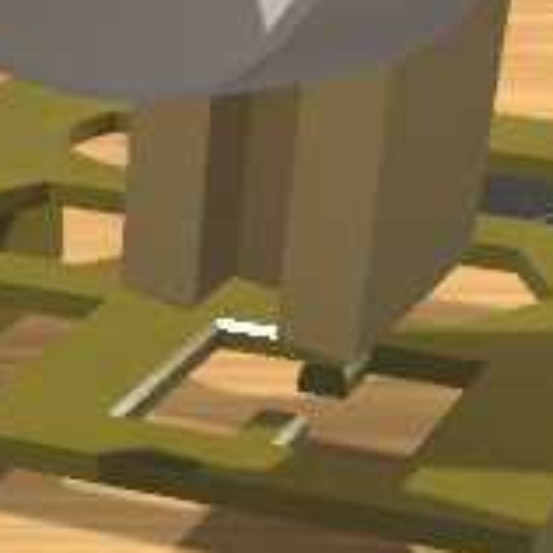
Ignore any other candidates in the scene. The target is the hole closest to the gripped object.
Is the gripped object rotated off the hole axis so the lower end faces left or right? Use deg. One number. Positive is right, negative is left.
-2.3
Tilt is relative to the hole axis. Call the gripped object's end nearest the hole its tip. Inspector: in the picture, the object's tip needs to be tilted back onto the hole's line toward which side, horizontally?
Right
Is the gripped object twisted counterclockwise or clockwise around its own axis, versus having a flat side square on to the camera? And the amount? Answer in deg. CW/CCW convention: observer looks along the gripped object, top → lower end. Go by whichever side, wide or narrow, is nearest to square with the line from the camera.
25.0° clockwise
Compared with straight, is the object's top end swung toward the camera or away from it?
The top end is swung toward the camera.
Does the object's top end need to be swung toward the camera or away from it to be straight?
The top end needs to be swung away from the camera.
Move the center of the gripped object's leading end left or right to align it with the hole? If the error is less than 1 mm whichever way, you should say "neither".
right
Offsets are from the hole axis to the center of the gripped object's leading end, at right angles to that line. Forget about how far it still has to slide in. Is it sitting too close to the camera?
Yes
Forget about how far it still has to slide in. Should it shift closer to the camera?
No
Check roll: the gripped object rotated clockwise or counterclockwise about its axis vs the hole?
clockwise
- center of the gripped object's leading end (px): [296, 276]
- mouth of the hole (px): [304, 387]
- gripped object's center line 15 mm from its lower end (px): [308, 165]
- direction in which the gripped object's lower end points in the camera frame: [-0.03, 0.79, 0.61]
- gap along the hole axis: 16 mm
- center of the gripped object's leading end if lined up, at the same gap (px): [312, 263]
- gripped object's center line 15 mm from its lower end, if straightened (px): [304, 155]
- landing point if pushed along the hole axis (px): [288, 402]
